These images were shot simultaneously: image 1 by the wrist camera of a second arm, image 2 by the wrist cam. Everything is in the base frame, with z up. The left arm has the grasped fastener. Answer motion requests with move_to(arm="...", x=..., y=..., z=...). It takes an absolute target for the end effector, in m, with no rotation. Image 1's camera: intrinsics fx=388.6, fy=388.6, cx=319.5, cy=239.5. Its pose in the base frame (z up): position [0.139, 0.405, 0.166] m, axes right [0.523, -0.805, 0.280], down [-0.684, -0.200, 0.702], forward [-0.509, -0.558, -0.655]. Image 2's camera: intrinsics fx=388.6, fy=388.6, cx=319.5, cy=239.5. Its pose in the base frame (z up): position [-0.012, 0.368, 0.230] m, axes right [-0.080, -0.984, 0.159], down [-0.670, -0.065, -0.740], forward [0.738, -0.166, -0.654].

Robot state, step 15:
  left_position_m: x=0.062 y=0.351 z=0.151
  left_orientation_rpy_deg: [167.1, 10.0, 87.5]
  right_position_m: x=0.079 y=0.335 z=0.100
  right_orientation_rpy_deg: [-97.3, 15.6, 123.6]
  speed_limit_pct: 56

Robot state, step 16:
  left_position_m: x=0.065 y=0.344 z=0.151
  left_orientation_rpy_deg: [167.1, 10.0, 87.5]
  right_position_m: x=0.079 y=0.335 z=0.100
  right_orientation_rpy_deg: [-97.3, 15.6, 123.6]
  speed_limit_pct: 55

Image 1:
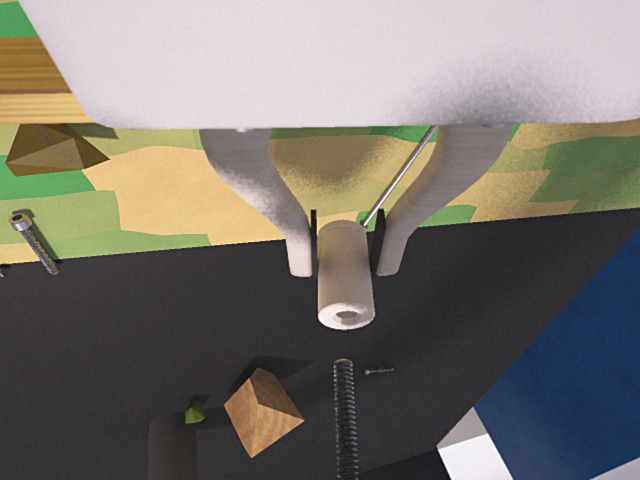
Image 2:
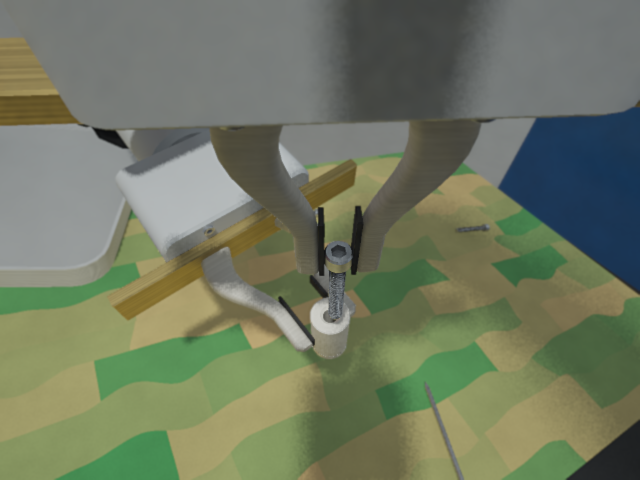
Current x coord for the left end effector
0.065

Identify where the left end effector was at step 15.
x=0.062 y=0.351 z=0.151

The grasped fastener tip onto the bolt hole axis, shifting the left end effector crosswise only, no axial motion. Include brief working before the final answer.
Now at x=0.065 y=0.344 z=0.151
Move by x=0.004 y=0.001 z=0.001
x: 0.065 + 0.004 = 0.069
y: 0.344 + 0.001 = 0.345
z: 0.151 + 0.001 = 0.152
Final answer: move_to(arm="left", x=0.069, y=0.345, z=0.152)
